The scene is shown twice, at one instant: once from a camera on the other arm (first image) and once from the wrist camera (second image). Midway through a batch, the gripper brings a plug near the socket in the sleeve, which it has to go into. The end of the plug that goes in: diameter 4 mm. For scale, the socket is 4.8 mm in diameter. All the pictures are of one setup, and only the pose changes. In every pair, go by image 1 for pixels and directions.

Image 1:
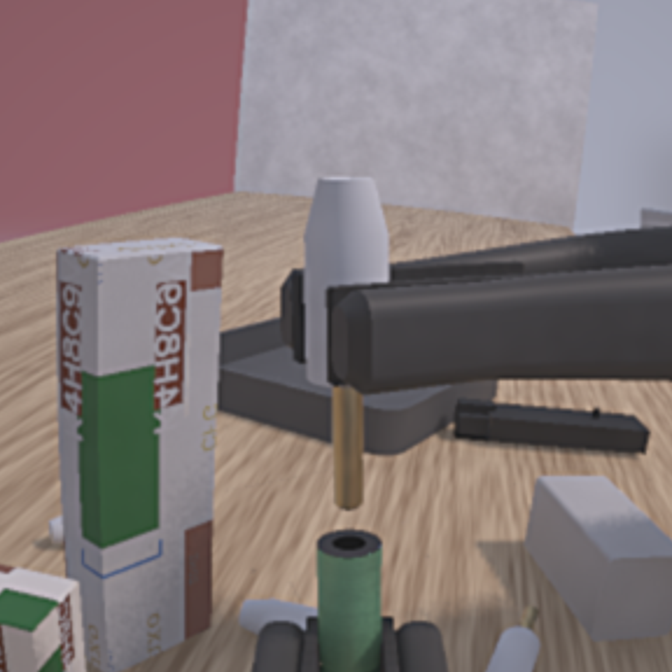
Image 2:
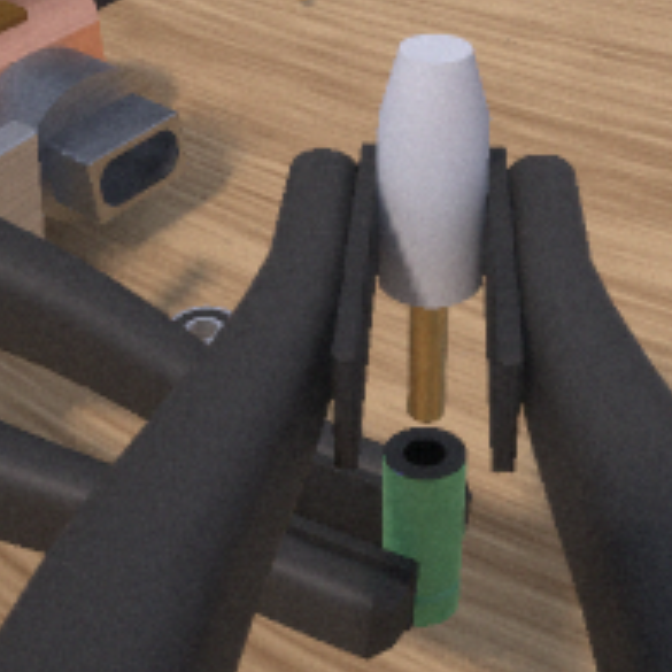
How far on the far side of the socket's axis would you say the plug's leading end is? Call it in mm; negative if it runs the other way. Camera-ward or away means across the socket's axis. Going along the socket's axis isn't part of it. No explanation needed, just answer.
0.0
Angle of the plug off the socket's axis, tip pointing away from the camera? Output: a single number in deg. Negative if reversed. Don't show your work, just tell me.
0
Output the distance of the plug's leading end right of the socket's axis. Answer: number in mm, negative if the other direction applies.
0.0
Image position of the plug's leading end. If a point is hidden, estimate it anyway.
(348, 506)
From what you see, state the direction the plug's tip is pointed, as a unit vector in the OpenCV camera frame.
[0.01, 0.95, 0.32]
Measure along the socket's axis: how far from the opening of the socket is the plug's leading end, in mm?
5.6 mm

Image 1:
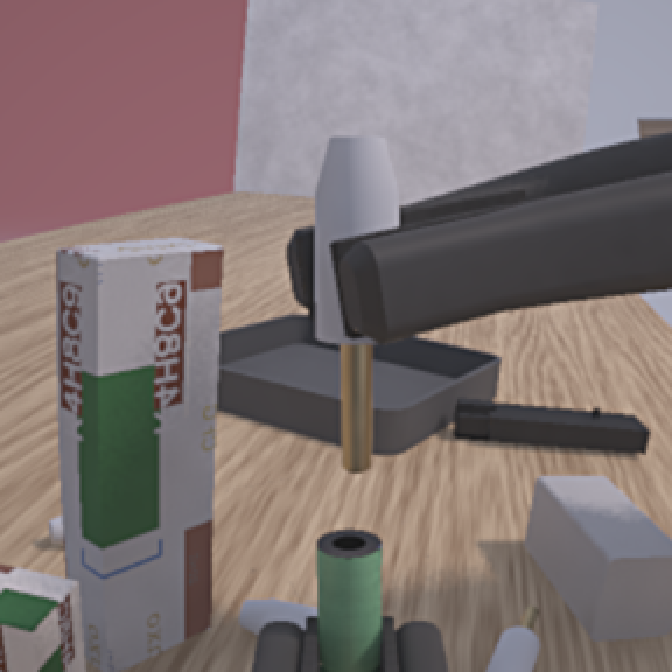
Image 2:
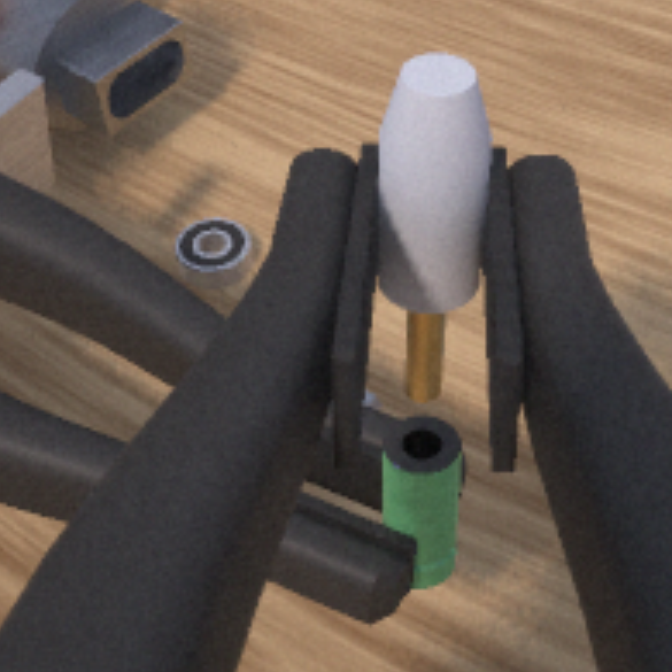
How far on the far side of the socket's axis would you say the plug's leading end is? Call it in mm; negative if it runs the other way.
0.5
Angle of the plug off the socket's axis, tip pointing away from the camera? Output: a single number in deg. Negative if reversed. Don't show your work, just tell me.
-1
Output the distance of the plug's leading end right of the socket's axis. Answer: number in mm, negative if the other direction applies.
1.1
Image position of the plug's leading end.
(356, 470)
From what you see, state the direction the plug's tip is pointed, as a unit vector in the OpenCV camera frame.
[0.00, 0.96, 0.30]
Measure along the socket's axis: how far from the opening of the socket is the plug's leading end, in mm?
10.6 mm

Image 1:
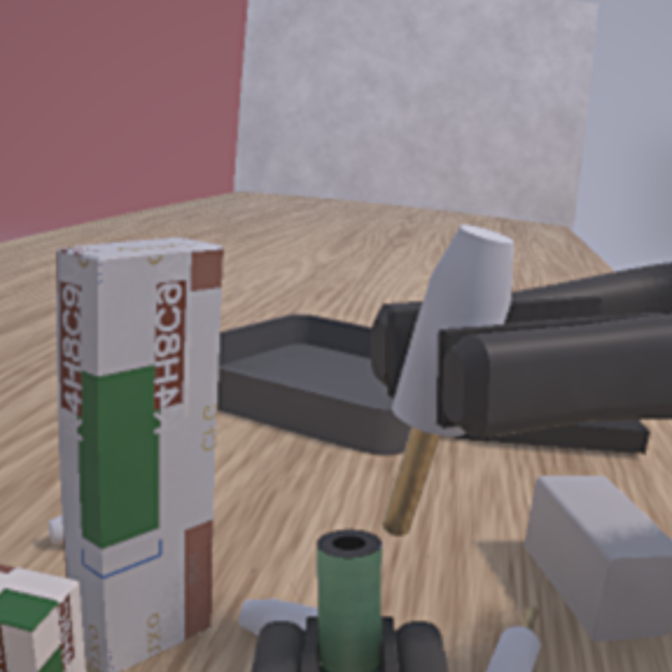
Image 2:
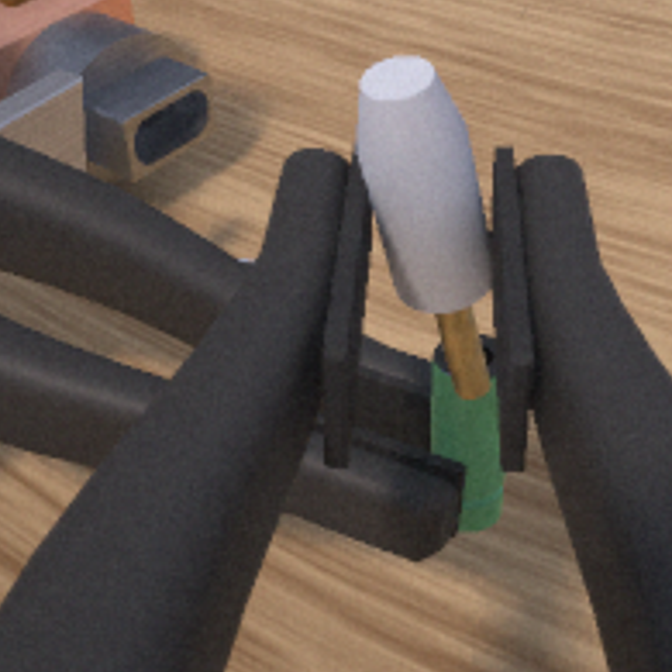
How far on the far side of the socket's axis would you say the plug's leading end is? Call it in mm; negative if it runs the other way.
2.7
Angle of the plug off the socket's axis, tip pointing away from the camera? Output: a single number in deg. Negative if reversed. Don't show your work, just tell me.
6
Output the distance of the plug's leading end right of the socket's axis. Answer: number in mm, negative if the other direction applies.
6.3
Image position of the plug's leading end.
(394, 531)
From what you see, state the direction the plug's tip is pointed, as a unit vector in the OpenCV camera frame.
[-0.24, 0.88, 0.41]
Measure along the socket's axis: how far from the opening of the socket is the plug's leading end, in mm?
0.5 mm

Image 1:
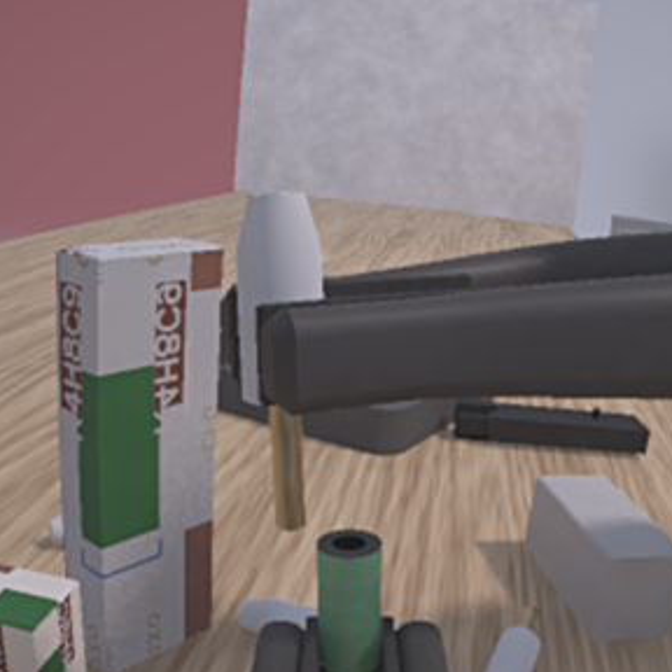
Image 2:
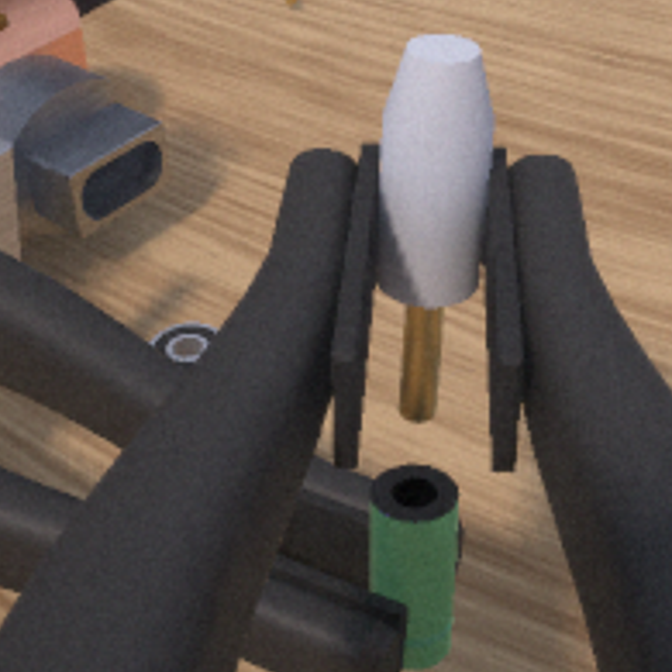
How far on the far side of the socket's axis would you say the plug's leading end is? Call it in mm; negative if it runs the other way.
-2.8
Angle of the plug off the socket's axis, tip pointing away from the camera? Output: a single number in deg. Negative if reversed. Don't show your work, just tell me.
-2
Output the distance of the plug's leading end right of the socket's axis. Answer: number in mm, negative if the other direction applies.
-7.8
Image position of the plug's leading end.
(291, 527)
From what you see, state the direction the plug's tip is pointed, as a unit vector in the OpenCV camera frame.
[0.02, 0.96, 0.29]
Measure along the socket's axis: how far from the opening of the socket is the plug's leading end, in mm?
3.9 mm
